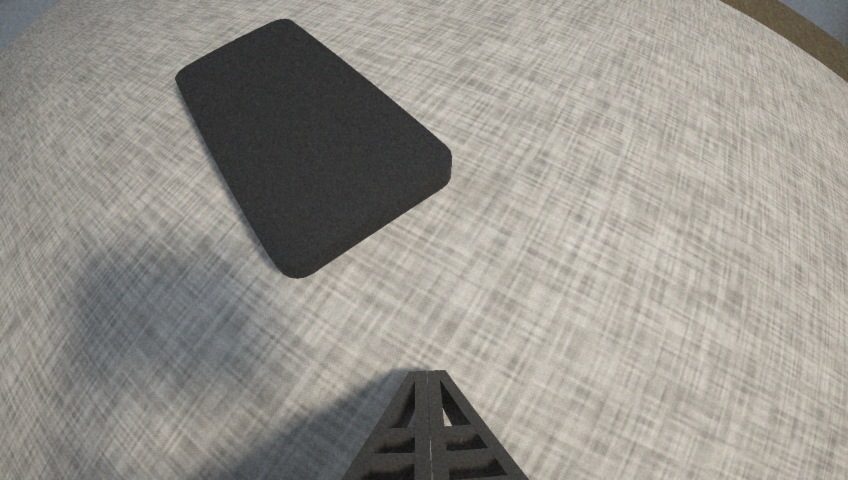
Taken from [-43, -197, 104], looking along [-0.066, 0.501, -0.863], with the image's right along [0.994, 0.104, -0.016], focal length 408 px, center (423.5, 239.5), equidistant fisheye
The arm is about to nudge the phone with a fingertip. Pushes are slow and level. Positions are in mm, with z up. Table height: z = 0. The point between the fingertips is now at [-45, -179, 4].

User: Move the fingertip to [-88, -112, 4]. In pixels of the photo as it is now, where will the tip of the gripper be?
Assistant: [320, 159]

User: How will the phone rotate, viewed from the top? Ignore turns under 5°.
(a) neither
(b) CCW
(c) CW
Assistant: a
